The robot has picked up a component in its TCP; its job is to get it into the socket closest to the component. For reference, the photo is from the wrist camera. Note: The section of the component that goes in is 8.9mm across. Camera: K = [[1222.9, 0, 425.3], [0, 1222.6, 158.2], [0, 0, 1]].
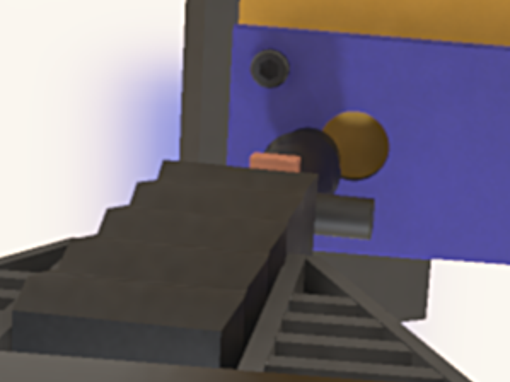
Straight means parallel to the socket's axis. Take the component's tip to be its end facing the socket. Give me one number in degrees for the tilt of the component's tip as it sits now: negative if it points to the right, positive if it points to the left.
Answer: -3°

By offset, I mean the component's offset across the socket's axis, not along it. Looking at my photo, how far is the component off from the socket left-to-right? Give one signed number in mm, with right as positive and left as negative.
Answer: -6 mm

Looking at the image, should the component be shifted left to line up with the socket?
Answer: No

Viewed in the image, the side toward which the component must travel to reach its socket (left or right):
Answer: Right

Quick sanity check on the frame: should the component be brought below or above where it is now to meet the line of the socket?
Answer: Above
